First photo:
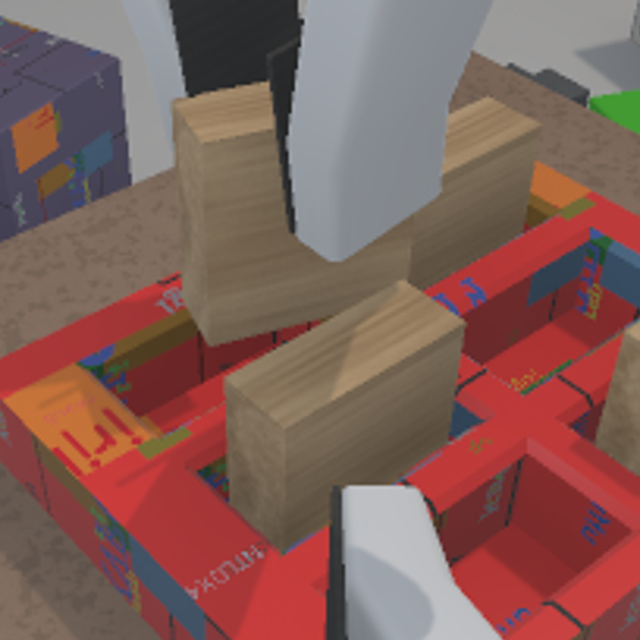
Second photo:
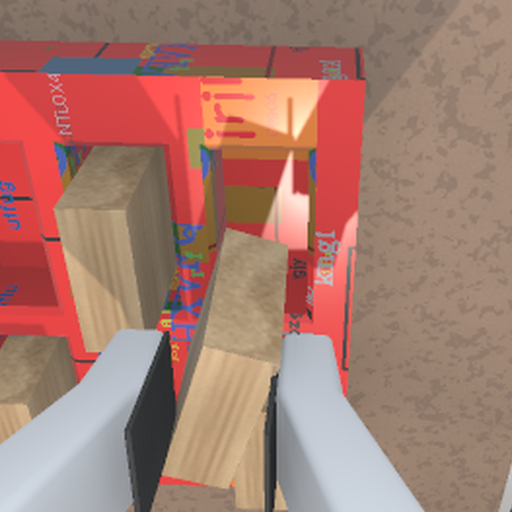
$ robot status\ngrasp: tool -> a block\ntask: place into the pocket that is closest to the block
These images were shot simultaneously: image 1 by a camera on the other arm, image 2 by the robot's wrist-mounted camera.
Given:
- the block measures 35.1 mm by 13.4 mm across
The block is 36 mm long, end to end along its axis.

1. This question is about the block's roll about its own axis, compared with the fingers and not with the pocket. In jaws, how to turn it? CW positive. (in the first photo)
-18°
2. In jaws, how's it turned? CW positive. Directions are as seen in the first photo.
+18°
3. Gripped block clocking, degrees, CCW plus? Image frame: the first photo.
-18°
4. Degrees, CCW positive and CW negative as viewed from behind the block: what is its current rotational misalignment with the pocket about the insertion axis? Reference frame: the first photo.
-18°
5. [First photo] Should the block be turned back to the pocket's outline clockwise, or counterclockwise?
counterclockwise
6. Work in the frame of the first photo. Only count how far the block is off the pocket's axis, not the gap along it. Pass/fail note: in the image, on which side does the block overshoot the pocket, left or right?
Right
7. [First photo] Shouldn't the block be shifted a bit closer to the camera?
Yes
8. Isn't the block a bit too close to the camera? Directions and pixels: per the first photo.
No
